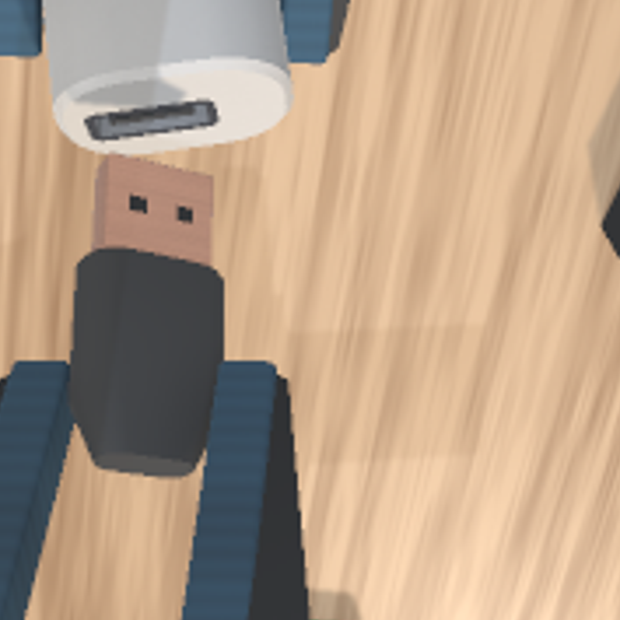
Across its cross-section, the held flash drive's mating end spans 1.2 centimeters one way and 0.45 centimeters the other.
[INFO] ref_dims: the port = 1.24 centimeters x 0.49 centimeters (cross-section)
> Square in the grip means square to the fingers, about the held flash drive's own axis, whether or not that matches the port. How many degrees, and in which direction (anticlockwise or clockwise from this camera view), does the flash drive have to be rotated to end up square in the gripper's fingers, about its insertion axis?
29.5°, anticlockwise
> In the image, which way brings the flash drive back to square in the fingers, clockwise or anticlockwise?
anticlockwise
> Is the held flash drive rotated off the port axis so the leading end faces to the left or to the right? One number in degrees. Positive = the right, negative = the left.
7.7
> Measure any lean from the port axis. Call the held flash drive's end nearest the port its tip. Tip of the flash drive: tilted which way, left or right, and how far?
7.7° to the right
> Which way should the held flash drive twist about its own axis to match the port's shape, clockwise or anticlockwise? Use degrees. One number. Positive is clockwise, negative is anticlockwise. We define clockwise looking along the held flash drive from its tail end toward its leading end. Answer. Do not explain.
-29.9
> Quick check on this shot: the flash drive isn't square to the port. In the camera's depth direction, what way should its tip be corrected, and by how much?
Toward the camera, 7.1°
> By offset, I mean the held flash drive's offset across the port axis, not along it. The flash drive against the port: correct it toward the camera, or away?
away
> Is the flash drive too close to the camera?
Yes.
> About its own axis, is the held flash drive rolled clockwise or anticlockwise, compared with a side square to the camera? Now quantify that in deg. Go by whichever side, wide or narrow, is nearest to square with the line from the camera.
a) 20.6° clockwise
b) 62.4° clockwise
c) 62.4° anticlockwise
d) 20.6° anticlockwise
a
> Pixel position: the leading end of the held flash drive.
[155, 172]
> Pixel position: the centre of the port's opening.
[152, 120]
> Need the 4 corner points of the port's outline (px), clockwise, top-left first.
[93, 119], [204, 103], [209, 122], [101, 137]
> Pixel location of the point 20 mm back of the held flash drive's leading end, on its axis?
[149, 340]
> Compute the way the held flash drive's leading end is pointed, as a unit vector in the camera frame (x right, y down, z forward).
[-0.04, -0.90, 0.42]
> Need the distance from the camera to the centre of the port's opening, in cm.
17.9 cm
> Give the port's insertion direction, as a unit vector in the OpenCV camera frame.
[-0.16, -0.94, 0.29]
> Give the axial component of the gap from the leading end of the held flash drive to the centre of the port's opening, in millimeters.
8
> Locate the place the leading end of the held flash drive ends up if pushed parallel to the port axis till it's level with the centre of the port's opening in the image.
[147, 106]
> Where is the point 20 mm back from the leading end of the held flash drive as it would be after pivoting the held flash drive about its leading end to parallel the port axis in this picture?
[176, 346]
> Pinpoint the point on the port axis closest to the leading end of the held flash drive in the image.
[160, 185]
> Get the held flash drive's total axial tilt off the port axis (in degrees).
10.4
